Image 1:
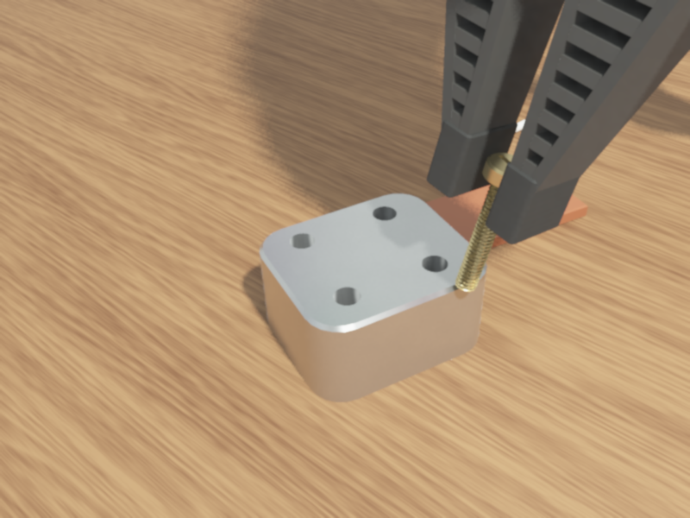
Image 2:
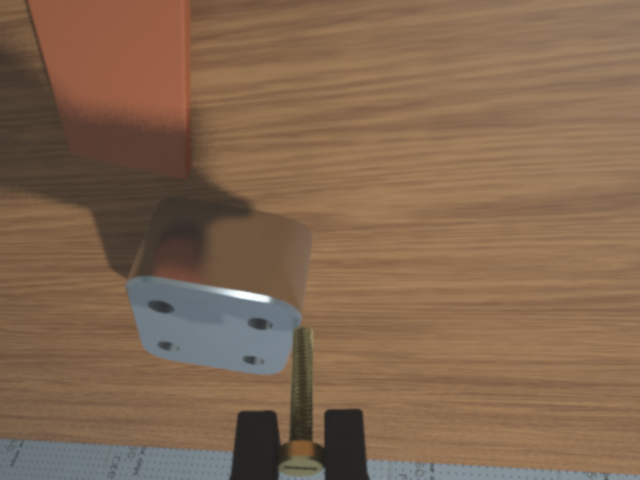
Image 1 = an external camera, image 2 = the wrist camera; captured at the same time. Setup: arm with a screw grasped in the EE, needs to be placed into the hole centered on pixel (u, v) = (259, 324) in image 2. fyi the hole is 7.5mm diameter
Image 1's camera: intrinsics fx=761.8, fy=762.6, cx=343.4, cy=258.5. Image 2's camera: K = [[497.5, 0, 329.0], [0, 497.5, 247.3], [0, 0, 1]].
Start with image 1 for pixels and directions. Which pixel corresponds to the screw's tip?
[465, 285]
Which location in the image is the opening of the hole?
[434, 263]
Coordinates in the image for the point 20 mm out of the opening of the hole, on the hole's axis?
[438, 205]
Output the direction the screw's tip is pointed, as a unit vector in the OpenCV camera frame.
[-0.18, 0.78, 0.60]
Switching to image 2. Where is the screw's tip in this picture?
[302, 331]
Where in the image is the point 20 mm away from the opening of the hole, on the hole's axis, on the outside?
[246, 392]
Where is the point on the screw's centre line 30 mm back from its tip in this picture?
[301, 432]
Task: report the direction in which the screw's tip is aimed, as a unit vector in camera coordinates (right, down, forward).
[-0.02, -0.70, 0.71]
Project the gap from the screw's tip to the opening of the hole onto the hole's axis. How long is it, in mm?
0.7 mm
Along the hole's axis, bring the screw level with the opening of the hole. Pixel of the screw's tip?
[303, 329]
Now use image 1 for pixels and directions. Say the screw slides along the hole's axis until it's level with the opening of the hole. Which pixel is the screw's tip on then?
[465, 287]
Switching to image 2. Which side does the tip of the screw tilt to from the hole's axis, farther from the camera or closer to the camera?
Farther
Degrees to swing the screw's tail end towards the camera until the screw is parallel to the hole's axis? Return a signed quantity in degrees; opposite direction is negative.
-11
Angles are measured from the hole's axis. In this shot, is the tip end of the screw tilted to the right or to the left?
It's tilted to the left.
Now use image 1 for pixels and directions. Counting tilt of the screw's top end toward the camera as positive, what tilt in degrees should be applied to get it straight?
3°
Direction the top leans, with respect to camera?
Away from the camera.
